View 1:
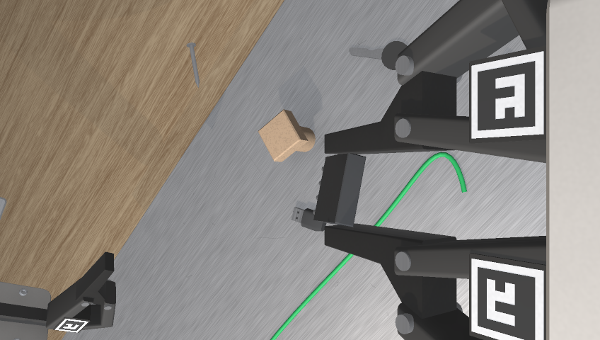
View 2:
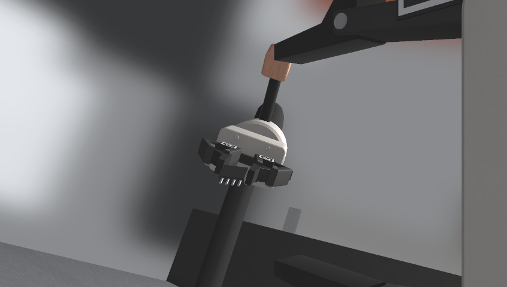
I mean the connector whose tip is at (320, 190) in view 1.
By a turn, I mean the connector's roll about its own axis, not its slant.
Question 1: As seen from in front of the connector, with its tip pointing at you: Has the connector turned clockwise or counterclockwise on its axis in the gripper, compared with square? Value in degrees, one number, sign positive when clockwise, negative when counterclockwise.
-13
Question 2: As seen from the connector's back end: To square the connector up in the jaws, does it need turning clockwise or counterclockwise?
Counterclockwise
